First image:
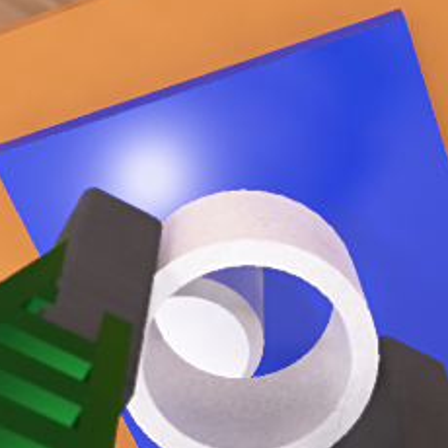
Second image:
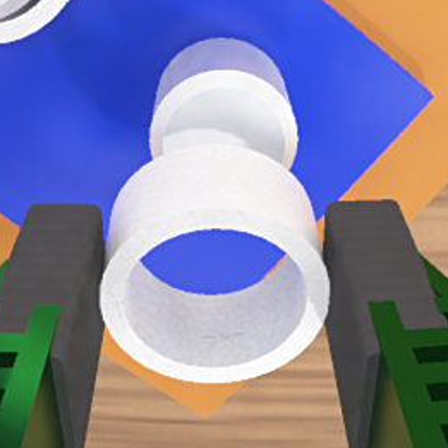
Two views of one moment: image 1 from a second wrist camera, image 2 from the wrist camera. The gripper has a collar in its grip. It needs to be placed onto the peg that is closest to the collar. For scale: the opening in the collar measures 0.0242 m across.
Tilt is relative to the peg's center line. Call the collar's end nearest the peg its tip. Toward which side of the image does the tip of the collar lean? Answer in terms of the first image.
Left
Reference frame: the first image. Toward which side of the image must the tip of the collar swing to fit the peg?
Right
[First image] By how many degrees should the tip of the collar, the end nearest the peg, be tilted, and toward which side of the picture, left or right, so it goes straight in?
2° to the right
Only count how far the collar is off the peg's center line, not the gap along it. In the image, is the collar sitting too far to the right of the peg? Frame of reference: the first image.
Yes
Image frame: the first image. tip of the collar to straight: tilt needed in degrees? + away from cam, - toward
-7°
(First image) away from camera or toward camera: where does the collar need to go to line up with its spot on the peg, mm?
away from camera, 10.8 mm
